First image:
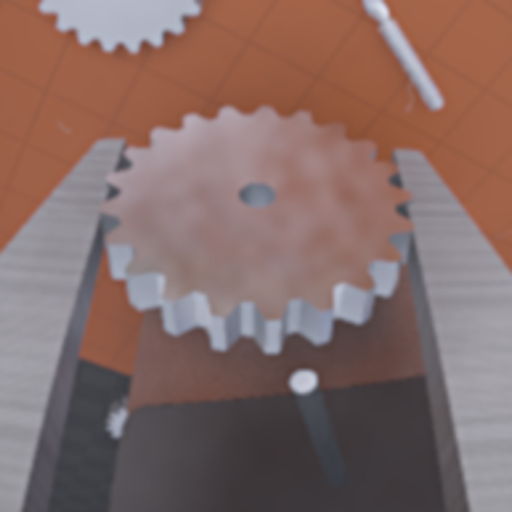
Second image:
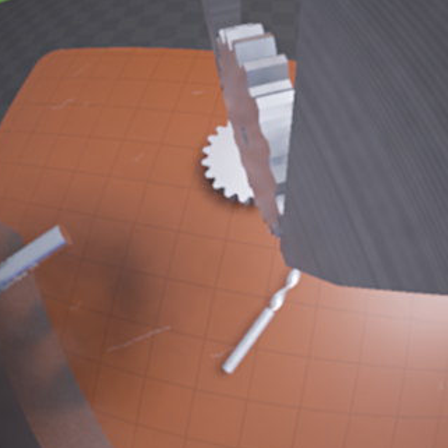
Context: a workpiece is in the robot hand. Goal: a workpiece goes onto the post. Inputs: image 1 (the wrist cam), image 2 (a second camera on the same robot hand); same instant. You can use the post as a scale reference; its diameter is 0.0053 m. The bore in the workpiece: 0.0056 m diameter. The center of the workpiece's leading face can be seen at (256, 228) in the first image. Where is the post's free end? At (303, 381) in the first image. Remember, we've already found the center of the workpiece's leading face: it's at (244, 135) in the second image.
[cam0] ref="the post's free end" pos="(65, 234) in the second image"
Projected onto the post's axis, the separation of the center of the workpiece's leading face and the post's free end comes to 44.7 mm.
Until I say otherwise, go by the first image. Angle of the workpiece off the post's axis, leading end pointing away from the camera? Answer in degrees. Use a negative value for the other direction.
+4
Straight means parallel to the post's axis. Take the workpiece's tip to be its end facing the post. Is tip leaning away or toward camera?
away
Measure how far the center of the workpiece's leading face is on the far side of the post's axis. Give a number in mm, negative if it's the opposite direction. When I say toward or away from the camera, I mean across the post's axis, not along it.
0
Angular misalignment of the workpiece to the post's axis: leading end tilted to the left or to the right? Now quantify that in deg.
13° left
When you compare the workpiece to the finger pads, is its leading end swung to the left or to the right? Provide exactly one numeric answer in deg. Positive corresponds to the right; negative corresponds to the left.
0
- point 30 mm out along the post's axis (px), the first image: (272, 288)
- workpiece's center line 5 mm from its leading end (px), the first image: (257, 205)
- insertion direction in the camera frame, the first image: [0.19, 0.81, 0.56]
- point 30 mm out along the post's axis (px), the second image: (183, 164)
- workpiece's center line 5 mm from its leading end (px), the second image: (266, 129)
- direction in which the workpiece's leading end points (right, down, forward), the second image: [-0.95, 0.29, -0.10]
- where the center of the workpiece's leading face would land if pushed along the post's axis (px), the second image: (65, 237)
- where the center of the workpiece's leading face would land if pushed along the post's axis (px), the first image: (306, 381)
